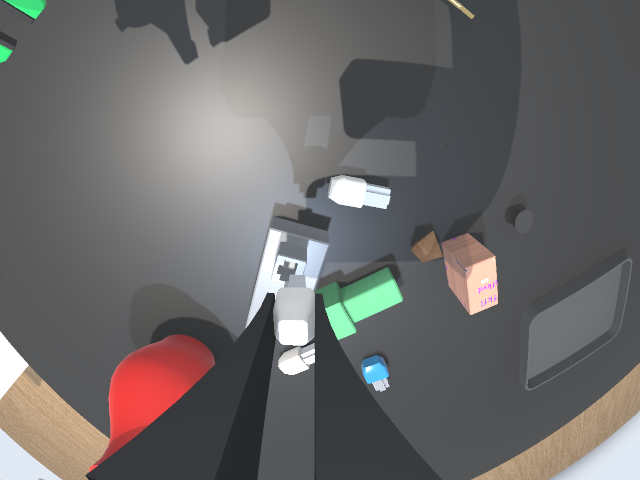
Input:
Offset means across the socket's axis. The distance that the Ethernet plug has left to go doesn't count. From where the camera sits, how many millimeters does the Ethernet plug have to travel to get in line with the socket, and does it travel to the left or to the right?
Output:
5 mm, to the left
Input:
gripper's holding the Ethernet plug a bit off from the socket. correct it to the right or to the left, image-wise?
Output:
to the left
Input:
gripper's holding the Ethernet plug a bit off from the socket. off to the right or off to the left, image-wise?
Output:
to the right
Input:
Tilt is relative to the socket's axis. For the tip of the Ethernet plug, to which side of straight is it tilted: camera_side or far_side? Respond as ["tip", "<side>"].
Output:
["tip", "far_side"]
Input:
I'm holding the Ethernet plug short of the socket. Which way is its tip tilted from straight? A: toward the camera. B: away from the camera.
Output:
B
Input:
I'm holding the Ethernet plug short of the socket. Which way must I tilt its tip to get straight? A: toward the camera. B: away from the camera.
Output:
A
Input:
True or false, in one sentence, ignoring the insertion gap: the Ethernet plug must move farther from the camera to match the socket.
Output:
True, it must move farther from the camera.
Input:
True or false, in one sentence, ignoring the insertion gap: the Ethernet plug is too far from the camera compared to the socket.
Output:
False, it is not too far from the camera.
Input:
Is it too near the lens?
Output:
Yes
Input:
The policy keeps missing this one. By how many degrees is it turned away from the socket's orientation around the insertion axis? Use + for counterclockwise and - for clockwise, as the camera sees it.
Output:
16°
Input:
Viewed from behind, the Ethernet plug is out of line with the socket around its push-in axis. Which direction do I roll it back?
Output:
Clockwise
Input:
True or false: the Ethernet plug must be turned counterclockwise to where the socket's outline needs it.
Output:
False
